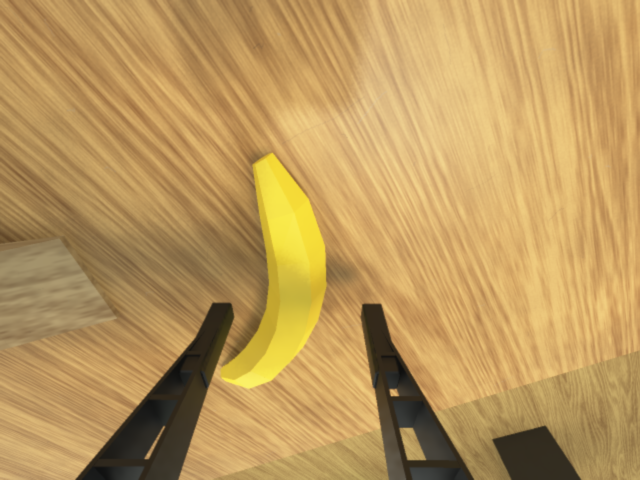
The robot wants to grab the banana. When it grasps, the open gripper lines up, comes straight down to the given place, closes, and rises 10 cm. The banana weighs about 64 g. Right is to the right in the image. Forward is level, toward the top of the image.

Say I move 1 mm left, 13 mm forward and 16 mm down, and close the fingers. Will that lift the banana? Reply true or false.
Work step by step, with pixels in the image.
Open fingertips: (236, 267) and (357, 267)
Their height above the table: 9 mm
Way in: clear.
The fingers overlap it by 16 mm from their tips.
Width at the pads: 28 mm
Once gripped, the pads press on it head-on.
Weight: about 64 g
Center of mass: (279, 310), 29 mm horizontally from the middle of where it's gripped
The pads can hold that.
Answer: true

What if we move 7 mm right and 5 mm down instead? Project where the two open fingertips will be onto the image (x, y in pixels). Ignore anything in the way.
(251, 303) and (374, 303)
